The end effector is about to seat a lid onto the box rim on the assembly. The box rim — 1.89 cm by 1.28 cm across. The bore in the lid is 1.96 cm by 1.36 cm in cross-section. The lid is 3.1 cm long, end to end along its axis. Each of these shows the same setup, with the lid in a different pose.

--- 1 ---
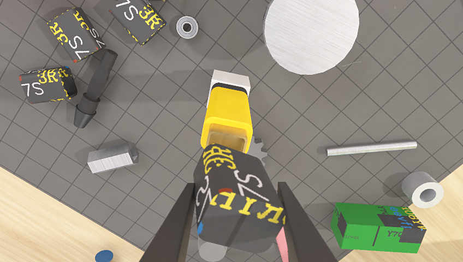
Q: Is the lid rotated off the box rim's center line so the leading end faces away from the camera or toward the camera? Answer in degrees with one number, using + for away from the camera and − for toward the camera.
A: 0
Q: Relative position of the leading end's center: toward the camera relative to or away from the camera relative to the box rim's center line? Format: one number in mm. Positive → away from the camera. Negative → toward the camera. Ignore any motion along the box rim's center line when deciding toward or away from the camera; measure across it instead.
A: -5.2

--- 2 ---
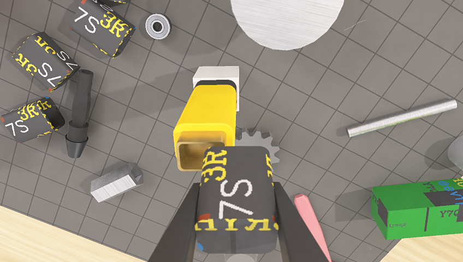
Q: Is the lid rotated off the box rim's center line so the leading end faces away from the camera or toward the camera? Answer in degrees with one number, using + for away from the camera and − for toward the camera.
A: -14
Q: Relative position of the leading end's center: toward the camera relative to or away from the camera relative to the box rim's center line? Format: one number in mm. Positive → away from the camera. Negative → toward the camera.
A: -1.9

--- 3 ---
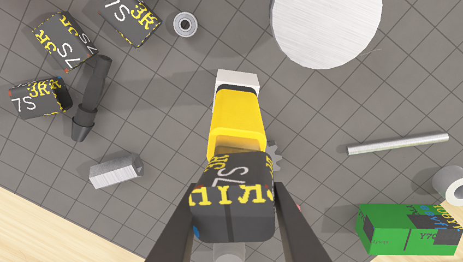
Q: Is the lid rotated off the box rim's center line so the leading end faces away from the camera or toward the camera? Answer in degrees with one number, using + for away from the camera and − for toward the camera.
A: 10
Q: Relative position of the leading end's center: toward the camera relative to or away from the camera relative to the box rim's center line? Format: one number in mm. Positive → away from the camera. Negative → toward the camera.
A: 0.4

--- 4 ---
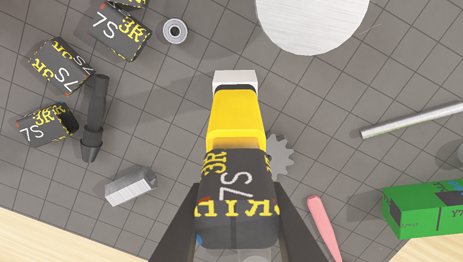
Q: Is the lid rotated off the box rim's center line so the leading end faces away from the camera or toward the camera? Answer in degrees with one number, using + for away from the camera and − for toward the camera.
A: 0
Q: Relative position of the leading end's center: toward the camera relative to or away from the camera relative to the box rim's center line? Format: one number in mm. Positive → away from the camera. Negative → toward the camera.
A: 0.0

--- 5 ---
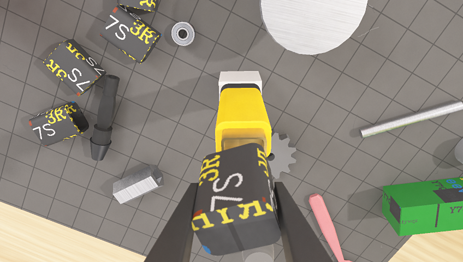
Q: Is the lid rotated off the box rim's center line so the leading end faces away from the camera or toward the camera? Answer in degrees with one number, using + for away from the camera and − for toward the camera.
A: -6
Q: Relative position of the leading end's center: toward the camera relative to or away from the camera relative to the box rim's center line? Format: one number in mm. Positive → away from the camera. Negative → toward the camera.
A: -0.6

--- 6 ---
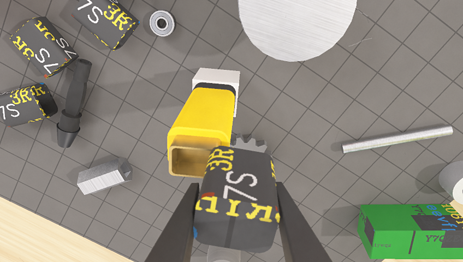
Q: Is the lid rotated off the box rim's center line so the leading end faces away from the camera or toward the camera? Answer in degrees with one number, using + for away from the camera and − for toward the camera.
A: -1

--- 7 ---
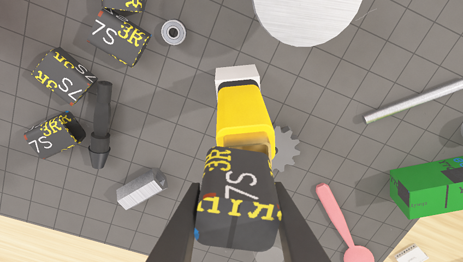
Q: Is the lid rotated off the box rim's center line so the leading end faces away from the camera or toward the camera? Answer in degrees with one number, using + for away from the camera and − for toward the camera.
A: 1
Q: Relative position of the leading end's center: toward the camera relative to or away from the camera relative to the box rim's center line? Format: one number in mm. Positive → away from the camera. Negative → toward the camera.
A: -0.6

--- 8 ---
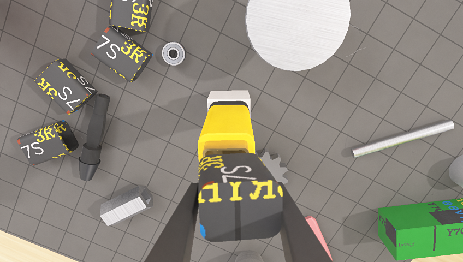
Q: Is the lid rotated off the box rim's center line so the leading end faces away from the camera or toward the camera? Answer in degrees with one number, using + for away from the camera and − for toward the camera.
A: 7
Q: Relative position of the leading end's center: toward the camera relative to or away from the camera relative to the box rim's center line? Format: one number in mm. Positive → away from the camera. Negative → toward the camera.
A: 0.8
